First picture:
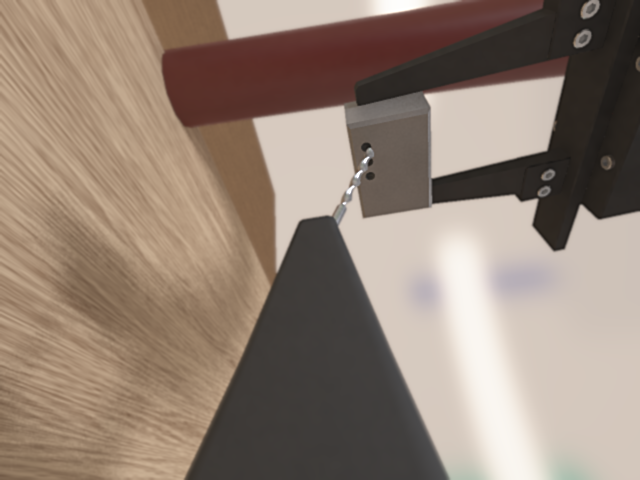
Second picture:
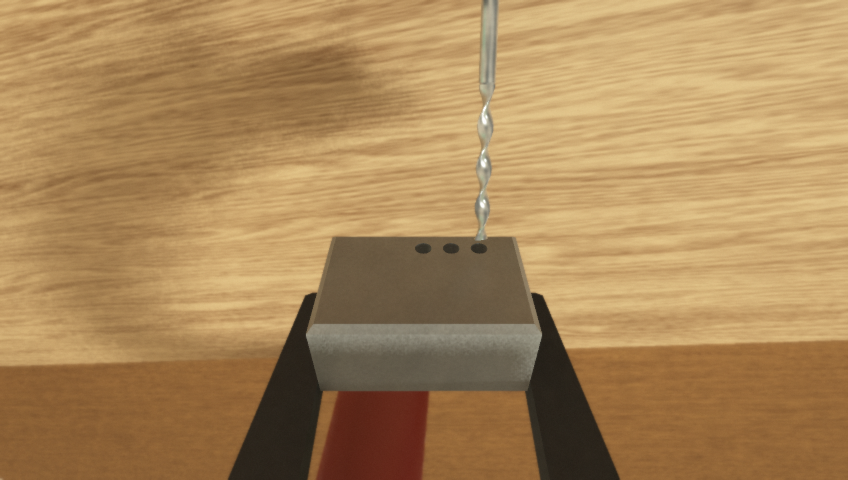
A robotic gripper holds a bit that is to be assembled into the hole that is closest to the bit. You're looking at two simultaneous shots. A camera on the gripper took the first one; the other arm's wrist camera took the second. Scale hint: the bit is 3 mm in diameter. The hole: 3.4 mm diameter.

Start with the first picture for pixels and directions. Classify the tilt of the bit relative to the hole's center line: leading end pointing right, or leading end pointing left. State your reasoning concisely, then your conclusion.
Leading end at (371, 151)
30 mm back along its center line: (340, 211)
If it were straight, that would be at (382, 209)
The difference has a component of 42.3 px left
At about 3.87 px/mm, that's 42.3 / 3.87 = 10.9 mm
Its back end leans asin(10.9 / 30) = 21° that way, so its leading end points right
Answer: Right
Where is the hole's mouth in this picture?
(366, 147)
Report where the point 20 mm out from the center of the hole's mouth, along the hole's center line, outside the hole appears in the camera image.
(372, 181)
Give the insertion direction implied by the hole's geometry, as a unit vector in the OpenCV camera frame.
[0.01, -0.68, 0.74]
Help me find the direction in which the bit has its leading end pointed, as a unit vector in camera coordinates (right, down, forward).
[0.36, -0.69, 0.63]
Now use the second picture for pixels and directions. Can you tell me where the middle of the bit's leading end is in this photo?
(481, 239)
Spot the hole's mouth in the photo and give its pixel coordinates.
(479, 248)
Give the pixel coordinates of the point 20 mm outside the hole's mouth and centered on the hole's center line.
(488, 159)
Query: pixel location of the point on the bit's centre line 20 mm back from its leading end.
(485, 133)
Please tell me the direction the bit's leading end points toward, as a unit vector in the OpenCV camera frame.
[0.00, 0.96, 0.29]
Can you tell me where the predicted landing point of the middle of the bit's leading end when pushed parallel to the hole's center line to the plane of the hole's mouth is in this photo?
(479, 252)
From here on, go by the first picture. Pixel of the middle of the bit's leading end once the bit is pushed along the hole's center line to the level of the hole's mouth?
(370, 146)
